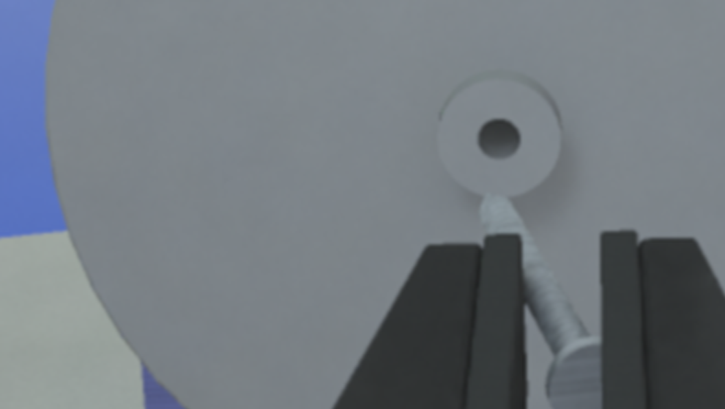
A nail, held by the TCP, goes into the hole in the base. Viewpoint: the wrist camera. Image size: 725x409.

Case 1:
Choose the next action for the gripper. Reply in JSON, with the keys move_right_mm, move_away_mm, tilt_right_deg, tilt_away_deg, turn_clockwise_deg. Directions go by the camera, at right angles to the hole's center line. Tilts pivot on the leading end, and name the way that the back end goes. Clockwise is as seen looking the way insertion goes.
{"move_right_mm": 0.3, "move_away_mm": -0.1, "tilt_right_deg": -13, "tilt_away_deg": 2, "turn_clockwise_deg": 0}
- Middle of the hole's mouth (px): [499, 139]
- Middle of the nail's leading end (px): [487, 196]
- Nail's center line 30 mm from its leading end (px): [590, 378]
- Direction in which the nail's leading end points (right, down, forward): [-0.22, -0.20, 0.95]
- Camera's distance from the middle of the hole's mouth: 16.1 cm
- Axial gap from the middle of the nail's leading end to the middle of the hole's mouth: 1.18 cm
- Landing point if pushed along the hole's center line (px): [494, 140]
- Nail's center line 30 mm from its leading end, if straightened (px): [462, 387]
